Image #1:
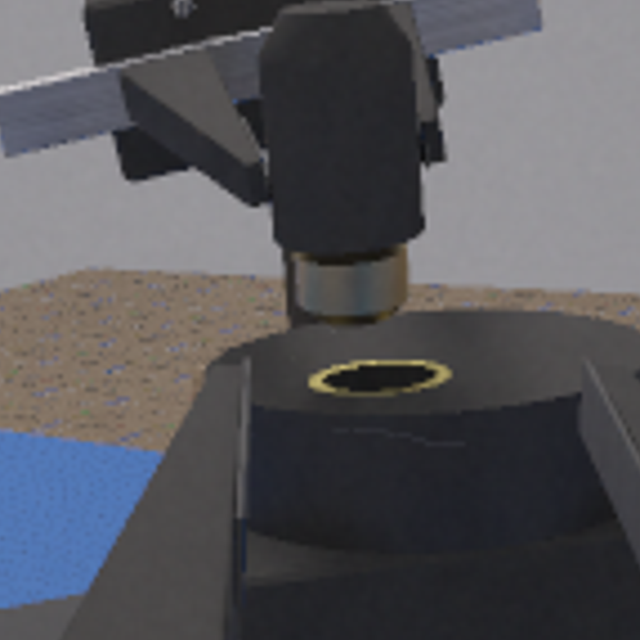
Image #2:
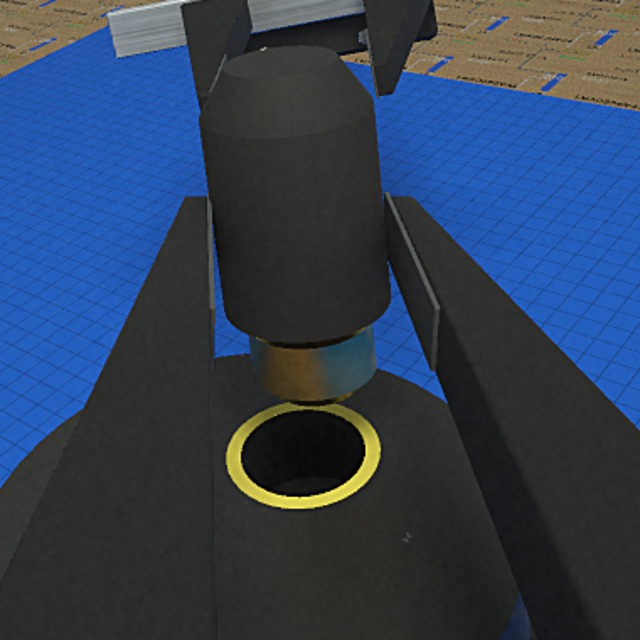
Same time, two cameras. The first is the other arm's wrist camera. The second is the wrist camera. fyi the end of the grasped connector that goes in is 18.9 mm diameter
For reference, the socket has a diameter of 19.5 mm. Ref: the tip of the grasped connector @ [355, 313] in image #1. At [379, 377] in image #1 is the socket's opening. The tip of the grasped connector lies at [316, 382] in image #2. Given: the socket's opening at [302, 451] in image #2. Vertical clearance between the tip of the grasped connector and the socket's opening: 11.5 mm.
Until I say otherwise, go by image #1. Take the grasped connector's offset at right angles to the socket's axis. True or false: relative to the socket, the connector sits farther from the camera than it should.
False

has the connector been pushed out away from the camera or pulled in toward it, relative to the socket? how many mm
pulled in toward the camera, 2 mm

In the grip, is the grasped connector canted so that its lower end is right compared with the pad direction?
No

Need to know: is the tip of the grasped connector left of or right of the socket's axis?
Left

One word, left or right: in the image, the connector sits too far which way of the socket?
left

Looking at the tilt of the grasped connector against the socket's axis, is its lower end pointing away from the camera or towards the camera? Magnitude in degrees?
7° away

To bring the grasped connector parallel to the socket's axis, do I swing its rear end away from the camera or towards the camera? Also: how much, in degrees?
7° away

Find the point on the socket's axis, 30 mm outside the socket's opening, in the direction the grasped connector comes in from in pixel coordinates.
[367, 200]

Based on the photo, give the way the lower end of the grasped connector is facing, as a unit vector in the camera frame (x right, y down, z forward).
[0.09, 0.97, 0.24]

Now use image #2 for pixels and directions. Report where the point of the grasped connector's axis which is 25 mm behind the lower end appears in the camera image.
[299, 232]

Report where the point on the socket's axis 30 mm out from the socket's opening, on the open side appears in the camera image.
[279, 289]

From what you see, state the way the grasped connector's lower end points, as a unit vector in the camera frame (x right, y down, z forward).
[0.13, 0.95, 0.27]

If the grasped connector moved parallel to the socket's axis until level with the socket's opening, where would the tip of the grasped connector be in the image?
[324, 441]

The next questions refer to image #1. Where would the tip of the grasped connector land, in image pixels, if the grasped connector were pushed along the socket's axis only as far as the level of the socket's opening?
[360, 381]
